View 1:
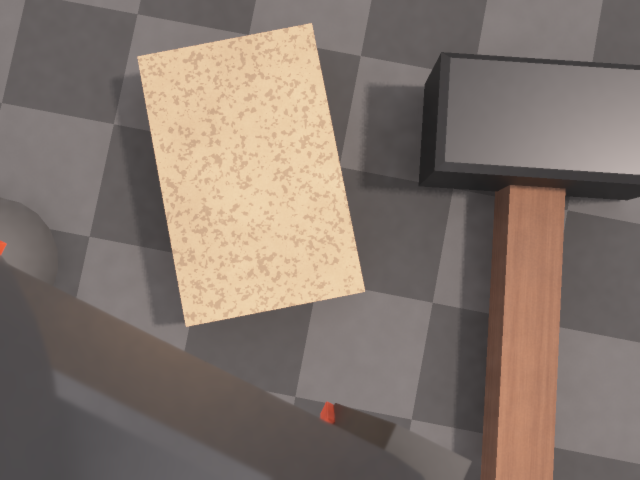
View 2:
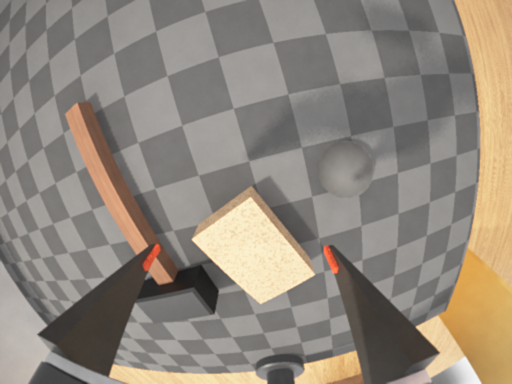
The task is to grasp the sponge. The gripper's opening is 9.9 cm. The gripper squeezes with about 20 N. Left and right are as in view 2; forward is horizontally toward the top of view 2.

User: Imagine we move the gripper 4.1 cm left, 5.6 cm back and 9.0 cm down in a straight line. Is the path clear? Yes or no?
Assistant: No
